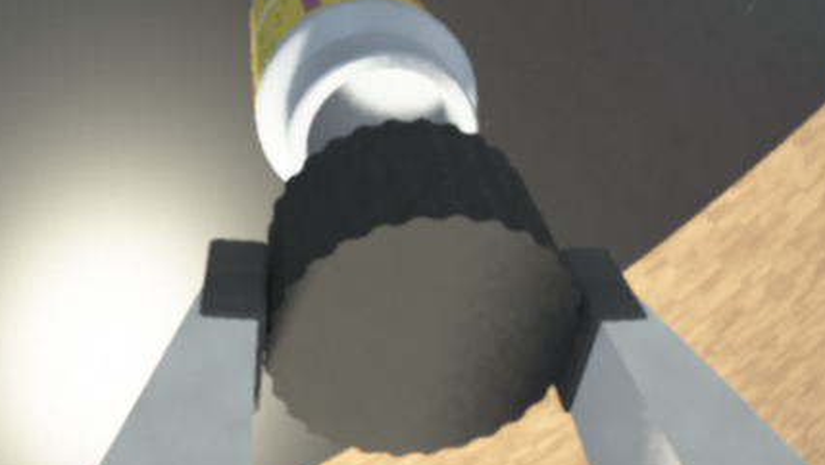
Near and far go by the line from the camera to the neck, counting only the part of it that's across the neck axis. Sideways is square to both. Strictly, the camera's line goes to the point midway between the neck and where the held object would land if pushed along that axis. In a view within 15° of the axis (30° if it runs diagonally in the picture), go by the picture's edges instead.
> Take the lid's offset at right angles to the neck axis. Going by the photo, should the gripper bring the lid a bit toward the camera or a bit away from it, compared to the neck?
A bit toward the camera, 2 mm.
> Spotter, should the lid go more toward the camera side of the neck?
Yes
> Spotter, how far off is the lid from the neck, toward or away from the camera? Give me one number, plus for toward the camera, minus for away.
-2 mm
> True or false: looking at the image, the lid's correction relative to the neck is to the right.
True
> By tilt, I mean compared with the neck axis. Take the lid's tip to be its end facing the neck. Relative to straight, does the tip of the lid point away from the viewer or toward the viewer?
toward
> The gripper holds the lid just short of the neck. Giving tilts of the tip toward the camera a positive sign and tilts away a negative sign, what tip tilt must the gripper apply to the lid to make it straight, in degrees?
-3.3°
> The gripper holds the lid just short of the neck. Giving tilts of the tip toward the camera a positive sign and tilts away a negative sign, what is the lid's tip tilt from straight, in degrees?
+3.3°
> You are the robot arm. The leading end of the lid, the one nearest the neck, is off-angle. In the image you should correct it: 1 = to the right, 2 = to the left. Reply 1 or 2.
2
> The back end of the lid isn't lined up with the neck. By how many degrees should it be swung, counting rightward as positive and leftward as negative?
+4.7°
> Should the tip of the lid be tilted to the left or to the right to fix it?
The tip should be tilted to the left.
